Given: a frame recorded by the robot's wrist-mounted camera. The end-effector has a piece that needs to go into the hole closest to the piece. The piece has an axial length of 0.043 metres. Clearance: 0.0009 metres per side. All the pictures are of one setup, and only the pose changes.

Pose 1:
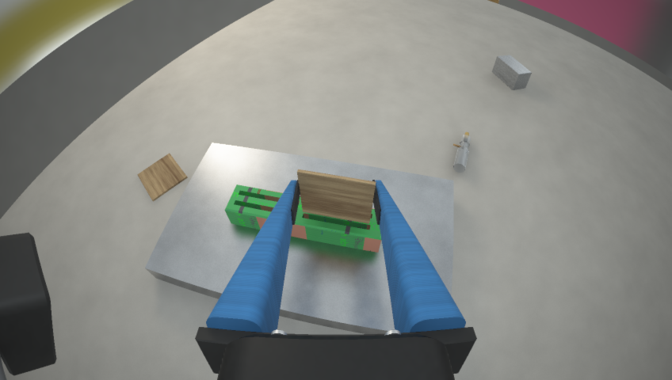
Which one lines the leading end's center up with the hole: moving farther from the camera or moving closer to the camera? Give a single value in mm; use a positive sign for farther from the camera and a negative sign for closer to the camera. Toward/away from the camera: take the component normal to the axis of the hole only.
0.0
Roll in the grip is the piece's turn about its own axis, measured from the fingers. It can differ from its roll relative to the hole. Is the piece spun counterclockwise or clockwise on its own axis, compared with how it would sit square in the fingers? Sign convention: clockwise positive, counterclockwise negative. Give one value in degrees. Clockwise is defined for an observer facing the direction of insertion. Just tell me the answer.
12
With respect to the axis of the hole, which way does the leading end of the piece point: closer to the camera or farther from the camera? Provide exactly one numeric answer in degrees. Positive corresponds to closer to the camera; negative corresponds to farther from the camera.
0
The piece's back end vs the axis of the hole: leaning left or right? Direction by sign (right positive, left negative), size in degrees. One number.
0
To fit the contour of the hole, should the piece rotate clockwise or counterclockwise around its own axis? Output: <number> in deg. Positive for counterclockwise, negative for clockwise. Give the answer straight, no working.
0
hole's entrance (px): (336, 221)
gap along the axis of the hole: 6.2 mm

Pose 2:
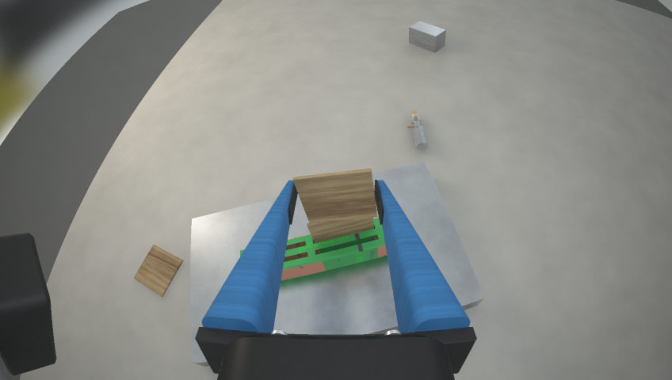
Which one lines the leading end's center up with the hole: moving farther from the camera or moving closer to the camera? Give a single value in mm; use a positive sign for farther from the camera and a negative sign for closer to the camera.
-5.4
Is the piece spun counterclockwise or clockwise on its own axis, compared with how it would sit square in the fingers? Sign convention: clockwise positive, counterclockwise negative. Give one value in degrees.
1
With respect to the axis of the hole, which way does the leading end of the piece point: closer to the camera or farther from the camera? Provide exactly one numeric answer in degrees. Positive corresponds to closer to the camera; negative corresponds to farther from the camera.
8
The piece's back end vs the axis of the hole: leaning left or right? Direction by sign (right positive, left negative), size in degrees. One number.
-1
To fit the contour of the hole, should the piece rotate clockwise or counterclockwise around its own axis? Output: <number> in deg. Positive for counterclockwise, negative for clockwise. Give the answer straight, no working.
12
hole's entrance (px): (346, 244)
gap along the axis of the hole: 28.1 mm

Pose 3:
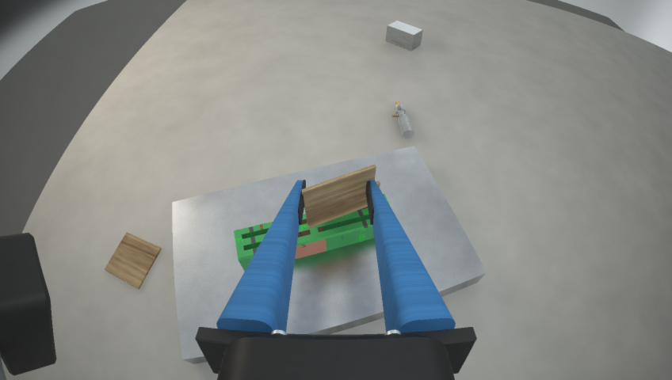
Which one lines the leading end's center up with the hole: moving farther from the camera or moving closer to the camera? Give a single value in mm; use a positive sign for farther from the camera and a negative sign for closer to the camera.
2.0
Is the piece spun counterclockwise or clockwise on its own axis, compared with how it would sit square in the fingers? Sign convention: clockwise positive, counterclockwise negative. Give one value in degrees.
-23
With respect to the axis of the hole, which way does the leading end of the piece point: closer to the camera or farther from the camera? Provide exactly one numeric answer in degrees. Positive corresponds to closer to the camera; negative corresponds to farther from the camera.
-2
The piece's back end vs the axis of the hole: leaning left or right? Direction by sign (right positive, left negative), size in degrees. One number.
-1
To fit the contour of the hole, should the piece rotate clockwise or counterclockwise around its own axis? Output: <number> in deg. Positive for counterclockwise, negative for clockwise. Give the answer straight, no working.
-6
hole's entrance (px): (350, 221)
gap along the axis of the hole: 10.2 mm
